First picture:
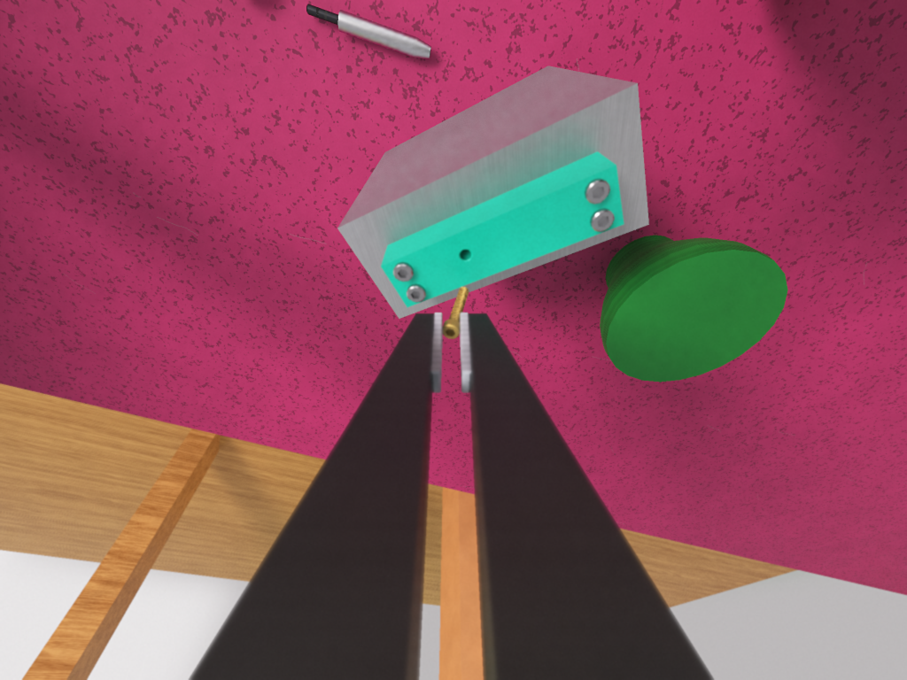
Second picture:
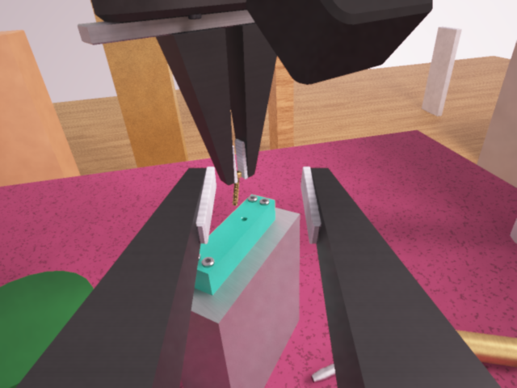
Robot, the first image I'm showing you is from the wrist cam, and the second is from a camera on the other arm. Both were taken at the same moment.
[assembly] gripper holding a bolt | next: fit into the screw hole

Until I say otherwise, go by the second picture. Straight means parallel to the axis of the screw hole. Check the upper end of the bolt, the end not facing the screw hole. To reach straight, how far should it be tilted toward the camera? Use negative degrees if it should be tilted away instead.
6°

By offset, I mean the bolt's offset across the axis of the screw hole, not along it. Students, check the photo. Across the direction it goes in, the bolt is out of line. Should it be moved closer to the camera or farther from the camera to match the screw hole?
Closer

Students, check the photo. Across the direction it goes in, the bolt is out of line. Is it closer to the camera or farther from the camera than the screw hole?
Farther

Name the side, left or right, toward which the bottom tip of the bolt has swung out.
left

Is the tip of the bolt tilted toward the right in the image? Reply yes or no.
no

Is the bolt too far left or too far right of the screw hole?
left

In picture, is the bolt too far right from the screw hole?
No
